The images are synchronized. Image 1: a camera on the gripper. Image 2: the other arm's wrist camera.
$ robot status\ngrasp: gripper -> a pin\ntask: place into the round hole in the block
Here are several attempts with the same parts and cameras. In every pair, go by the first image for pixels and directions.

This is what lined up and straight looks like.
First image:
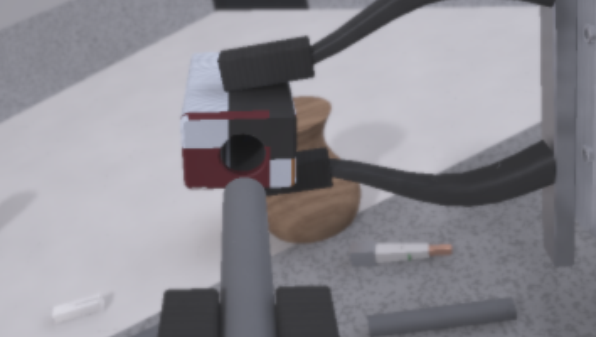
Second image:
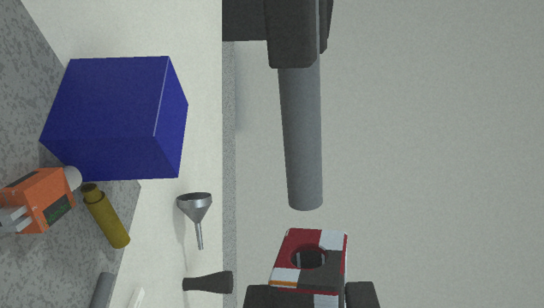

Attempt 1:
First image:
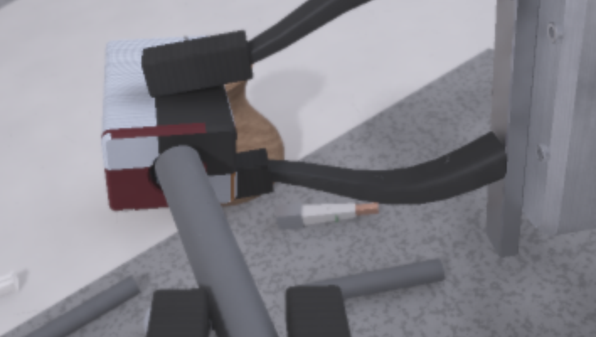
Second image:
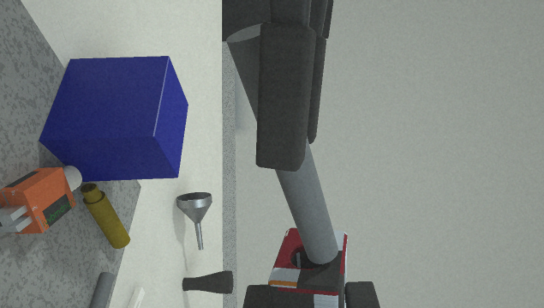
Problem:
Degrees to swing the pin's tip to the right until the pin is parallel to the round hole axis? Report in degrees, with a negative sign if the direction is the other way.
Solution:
+11
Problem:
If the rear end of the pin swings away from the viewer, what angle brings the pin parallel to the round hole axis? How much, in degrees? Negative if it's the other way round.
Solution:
-11
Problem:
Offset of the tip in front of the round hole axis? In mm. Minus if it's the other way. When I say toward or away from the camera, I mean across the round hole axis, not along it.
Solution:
+5

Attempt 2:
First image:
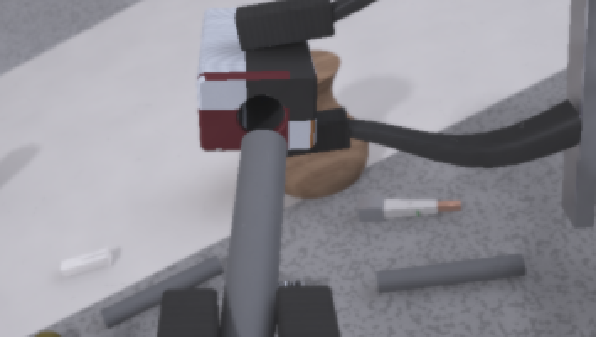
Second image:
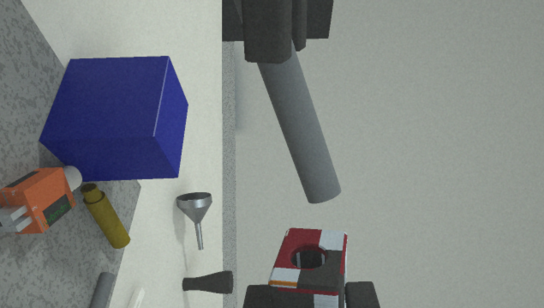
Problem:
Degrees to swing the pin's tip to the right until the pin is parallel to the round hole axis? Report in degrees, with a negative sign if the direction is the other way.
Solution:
-7
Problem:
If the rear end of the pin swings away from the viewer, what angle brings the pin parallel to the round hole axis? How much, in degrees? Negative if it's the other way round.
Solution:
-18
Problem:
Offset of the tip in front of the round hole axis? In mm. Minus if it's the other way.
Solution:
+6

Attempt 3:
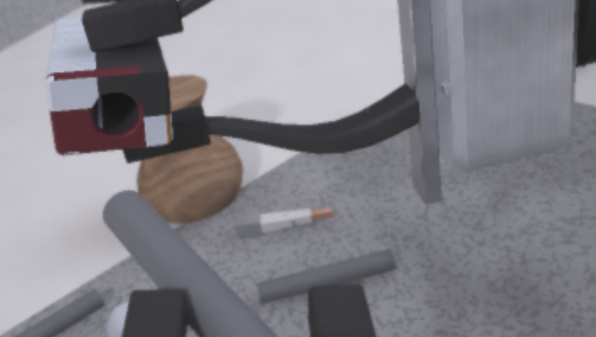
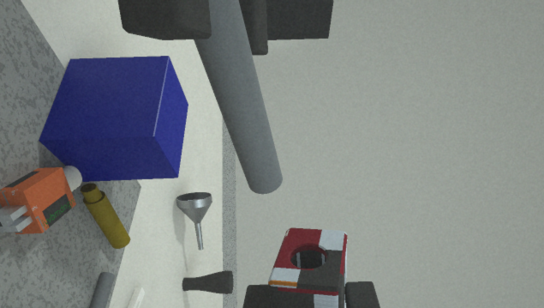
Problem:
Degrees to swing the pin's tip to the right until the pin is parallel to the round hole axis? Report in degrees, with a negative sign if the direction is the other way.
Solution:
+22
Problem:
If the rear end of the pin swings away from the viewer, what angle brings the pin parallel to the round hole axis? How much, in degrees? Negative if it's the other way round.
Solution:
0
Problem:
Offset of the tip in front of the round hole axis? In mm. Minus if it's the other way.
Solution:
-12
